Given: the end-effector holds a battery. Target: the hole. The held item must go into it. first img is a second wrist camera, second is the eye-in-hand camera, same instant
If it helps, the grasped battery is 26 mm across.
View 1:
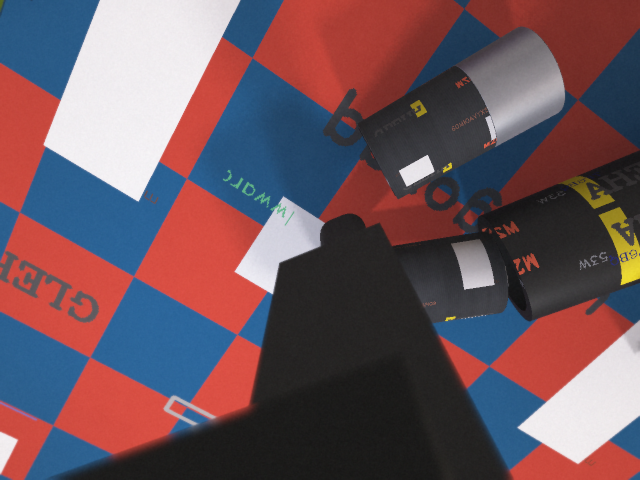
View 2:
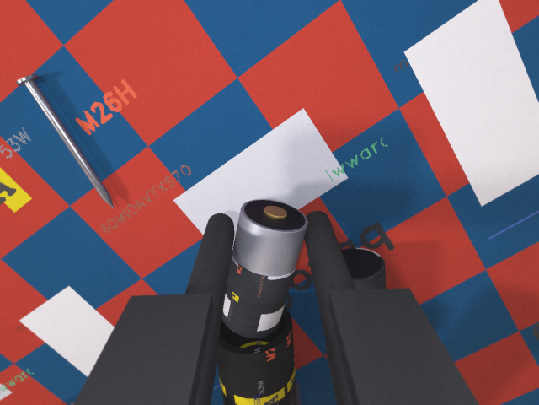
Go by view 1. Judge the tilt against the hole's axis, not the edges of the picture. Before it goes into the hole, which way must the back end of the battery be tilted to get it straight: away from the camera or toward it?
The back end must be tilted 11° away from the camera.
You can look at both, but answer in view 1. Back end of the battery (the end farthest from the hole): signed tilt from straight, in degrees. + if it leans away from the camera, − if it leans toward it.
-11°
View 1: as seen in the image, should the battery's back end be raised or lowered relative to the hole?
it should be lowered.
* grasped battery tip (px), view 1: [491, 271]
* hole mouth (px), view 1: [502, 267]
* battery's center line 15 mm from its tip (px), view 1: [443, 279]
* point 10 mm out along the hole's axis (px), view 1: [471, 279]
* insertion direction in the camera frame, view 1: [0.90, -0.39, -0.19]
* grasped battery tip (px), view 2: [250, 315]
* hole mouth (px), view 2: [252, 322]
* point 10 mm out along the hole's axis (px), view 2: [249, 304]
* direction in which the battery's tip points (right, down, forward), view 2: [-0.21, 0.89, 0.40]
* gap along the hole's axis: 3.5 mm
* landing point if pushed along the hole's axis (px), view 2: [251, 321]
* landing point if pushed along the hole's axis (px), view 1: [502, 267]
